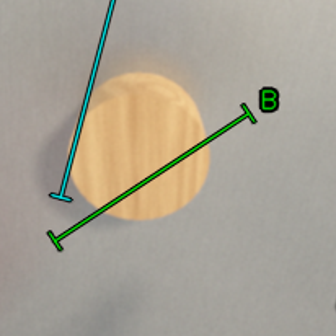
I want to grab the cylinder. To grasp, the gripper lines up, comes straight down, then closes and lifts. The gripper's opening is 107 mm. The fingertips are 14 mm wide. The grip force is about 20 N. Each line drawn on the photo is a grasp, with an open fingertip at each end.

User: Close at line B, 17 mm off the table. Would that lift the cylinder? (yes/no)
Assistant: yes
